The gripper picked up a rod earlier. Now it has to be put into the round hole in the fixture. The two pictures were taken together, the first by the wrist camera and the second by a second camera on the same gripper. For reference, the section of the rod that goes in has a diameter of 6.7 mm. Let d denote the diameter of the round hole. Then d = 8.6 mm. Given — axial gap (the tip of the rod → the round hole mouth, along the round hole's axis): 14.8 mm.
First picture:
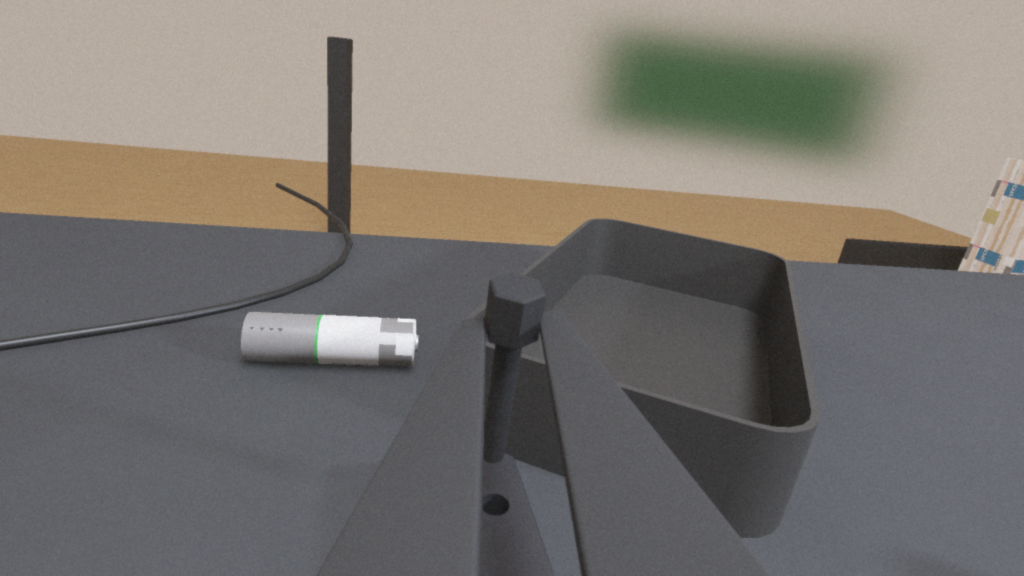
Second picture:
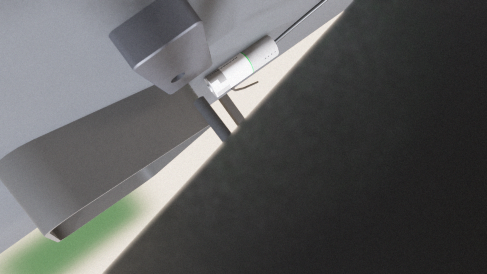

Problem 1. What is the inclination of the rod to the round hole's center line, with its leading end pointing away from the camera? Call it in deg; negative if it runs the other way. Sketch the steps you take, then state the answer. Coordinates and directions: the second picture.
If it were straight, the rod would be seen about 81° from end-on
It's seen about 72° from end-on
Its back end leans 81 - 72 = 9° nearer to the camera, so its leading end points further from the camera
=> +9
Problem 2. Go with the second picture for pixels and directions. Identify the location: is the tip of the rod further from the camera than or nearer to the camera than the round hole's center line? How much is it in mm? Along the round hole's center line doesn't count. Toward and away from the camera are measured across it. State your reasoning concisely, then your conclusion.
The second picture: leading end at (198, 100), round hole at (178, 77)
The first picture: leading end at (492, 454), round hole at (494, 504)
Let g be the gap along the axis, d the offset away from the second picture's camera, and s the offset to the right in the second picture
s ≈ 1.7 mm
In the second picture it looks 15.2 mm out along the axis: 0.96 g + 0.26 d = 15.2
In the first picture it looks 12.9 mm out along the axis: 0.74 g + 0.65 d - 0.18 s = 12.9
Solving: g = 14.9 mm, d = 3.3 mm
=> Further, 3.3 mm
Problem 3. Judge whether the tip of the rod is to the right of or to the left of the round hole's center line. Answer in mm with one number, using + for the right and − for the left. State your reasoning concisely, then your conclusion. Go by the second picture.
Leading end at (198, 100), round hole at (178, 77)
Gap along the axis ≈ 14.8 mm
Pushed straight in, it lands at (181, 77)
Its miss has a component of 3.3 px to the right
Scale that way ≈ 1.93 px/mm
Offset = 3.3 / 1.93 = 1.7 mm
=> +1.7
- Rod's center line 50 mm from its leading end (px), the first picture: (515, 303)
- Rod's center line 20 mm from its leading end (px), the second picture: (221, 130)
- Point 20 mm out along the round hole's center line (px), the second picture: (201, 109)
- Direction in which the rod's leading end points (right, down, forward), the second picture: [-0.61, -0.79, 0.11]
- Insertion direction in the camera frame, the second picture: [-0.59, -0.81, -0.04]
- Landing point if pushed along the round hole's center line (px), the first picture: (486, 495)
